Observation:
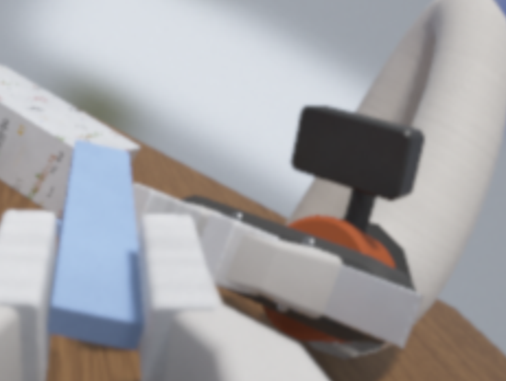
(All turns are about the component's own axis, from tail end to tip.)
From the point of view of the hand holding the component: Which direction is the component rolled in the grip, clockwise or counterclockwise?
clockwise

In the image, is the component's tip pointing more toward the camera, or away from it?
away

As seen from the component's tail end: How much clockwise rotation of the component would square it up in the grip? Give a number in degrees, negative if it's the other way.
-12
